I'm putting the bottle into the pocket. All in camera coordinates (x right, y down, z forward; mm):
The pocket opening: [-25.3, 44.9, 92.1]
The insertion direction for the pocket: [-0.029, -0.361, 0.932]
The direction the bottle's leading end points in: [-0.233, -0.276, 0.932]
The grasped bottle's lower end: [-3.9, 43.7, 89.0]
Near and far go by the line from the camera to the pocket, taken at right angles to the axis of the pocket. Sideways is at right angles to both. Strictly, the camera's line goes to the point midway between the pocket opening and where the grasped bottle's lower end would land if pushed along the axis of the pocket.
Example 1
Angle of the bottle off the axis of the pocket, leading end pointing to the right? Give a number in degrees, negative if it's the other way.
-11
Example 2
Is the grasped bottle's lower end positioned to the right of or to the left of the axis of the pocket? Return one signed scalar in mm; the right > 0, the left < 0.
20.6
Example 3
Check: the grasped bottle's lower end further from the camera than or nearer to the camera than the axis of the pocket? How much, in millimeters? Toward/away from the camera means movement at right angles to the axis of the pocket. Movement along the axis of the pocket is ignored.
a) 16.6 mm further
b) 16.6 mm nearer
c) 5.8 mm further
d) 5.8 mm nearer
d
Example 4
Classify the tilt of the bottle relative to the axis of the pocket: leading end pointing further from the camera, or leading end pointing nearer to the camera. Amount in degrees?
7° further
